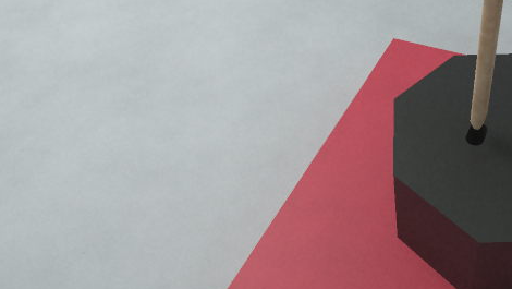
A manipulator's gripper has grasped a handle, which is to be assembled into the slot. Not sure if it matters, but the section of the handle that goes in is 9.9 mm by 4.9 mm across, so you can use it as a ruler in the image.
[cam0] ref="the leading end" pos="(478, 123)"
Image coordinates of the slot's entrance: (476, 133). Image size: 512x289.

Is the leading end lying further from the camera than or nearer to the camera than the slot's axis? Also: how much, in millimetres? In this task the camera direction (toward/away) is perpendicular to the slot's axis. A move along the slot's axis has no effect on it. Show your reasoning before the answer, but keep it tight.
Leading end at (478, 123), slot at (476, 133)
Gap along the axis ≈ 5.6 mm
Pushed straight in, it lands at (476, 133)
Its miss has a component of 0.0 px nearer to the camera
Scale that way ≈ 1.98 px/mm
Offset = 0.0 / 1.98 = 0.0 mm
=> 0.0 mm
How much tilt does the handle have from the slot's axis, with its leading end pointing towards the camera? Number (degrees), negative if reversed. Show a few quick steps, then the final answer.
If it were straight, the handle would be seen about 43° from end-on
It's seen about 43° from end-on
Its tail end leans 43 - 43 = 0°
=> 0
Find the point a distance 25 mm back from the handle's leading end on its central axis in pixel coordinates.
(484, 72)
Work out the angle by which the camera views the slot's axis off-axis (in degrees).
42
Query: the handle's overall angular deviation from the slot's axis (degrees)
0
